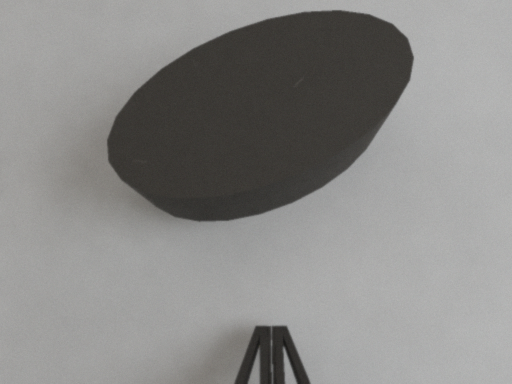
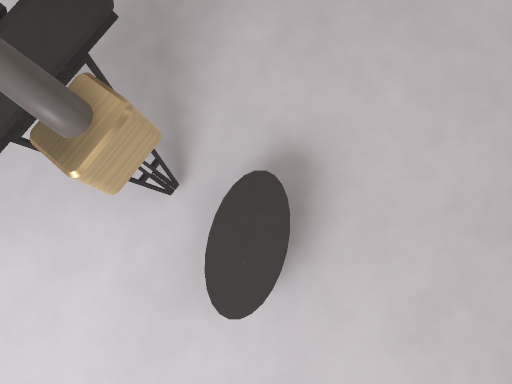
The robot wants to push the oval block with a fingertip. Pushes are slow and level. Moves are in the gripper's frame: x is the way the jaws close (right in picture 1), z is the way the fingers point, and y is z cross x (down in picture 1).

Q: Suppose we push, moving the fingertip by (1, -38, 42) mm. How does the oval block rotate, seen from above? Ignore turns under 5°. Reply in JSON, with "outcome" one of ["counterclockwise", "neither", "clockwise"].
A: {"outcome": "neither"}

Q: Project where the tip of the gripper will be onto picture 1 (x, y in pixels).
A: (271, 166)
